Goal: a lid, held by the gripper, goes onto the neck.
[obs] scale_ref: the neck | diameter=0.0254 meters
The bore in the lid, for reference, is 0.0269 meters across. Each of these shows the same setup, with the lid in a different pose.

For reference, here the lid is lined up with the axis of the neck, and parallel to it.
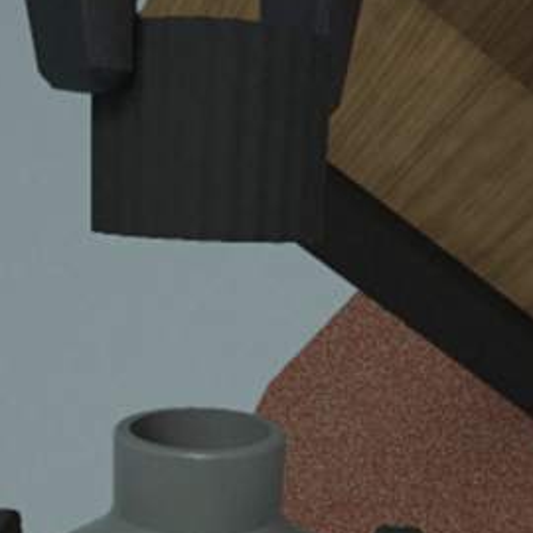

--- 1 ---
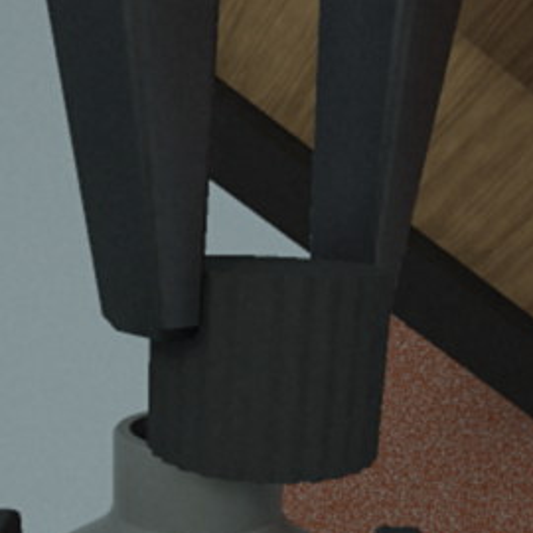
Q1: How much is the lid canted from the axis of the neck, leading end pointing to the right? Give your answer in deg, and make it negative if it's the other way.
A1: 0

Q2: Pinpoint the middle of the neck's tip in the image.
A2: [200, 428]

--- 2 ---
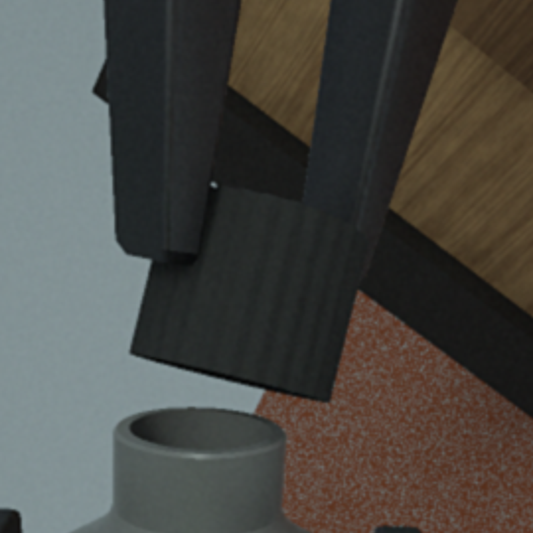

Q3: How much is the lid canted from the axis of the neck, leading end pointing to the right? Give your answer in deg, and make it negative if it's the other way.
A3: -12

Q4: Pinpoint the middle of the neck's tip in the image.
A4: [200, 428]

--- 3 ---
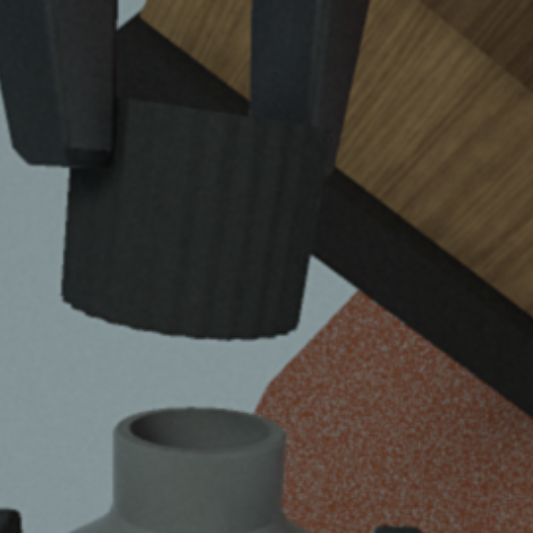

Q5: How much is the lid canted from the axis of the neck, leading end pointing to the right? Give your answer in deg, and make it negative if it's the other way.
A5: -5

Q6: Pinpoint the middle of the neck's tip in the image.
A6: [200, 428]

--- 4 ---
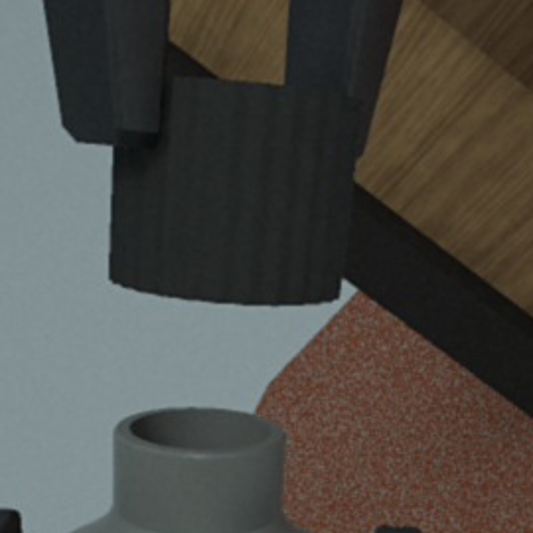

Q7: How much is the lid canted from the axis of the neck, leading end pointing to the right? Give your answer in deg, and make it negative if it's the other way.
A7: -2

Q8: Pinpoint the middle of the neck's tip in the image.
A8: [200, 428]

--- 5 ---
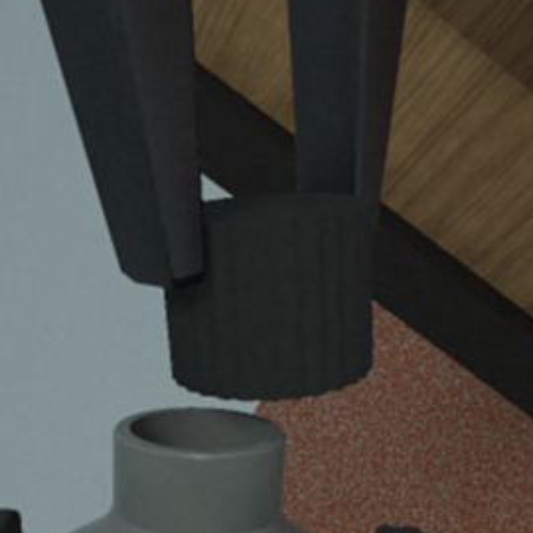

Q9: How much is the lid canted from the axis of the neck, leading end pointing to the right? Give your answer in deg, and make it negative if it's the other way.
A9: 6

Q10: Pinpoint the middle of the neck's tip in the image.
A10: [200, 428]

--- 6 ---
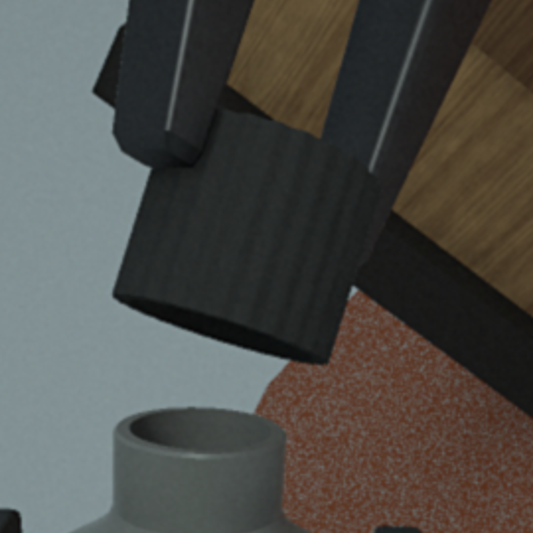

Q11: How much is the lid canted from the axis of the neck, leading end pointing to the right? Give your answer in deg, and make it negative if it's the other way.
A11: -15

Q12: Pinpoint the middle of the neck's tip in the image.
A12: [200, 428]

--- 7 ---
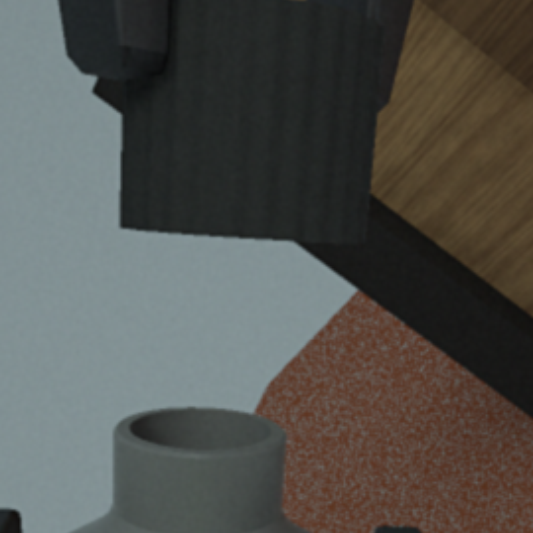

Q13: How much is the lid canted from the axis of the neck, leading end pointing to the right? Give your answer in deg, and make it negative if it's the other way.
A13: -1

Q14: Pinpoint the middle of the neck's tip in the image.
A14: [200, 428]
